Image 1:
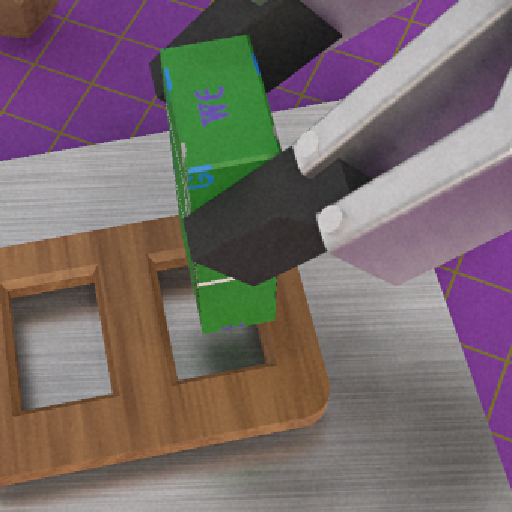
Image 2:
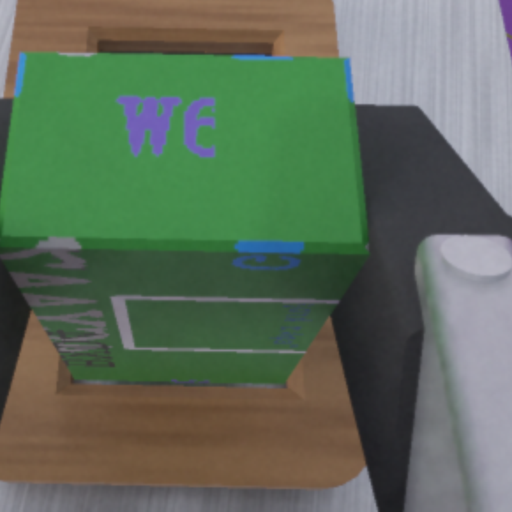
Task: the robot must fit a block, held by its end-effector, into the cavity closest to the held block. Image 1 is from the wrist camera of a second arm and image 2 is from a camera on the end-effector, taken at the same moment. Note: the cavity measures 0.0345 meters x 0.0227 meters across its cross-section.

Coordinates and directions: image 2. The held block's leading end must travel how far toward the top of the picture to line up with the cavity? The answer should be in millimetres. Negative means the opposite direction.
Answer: 4.8
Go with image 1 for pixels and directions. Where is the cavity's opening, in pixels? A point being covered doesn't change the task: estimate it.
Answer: (209, 308)
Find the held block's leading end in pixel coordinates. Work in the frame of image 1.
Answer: (226, 275)
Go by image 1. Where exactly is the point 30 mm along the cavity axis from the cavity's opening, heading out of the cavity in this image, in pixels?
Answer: (204, 246)
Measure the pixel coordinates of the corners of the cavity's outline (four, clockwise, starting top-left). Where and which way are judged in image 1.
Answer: (154, 259), (239, 243), (267, 360), (177, 377)
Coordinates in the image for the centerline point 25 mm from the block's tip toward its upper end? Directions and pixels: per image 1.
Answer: (224, 218)
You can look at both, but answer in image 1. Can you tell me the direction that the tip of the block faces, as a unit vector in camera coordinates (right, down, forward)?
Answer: [0.04, 0.45, 0.89]
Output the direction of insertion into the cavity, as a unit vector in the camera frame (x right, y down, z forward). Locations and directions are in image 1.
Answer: [0.04, 0.45, 0.89]
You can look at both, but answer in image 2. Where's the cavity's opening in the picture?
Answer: (181, 307)
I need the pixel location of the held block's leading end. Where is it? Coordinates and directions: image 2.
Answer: (180, 318)
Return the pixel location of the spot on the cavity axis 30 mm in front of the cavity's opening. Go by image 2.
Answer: (182, 255)
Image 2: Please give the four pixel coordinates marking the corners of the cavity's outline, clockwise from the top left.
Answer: (80, 236), (284, 240), (291, 386), (68, 381)
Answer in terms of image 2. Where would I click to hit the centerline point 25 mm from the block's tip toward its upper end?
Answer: (181, 271)
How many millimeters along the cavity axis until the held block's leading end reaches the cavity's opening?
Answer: 15.0 mm
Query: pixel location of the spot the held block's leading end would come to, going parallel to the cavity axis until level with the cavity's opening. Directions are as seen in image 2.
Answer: (180, 339)
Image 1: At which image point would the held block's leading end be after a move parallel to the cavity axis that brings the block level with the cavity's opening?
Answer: (227, 305)
